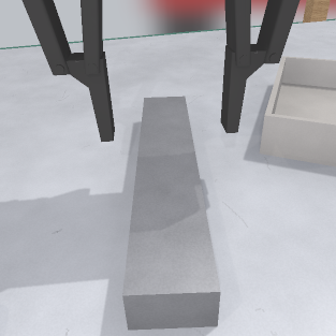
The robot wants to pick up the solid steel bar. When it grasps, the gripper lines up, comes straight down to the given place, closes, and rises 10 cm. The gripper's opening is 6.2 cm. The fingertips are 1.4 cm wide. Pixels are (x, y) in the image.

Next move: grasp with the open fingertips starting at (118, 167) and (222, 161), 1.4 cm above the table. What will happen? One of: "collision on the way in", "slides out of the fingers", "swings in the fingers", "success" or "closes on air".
success
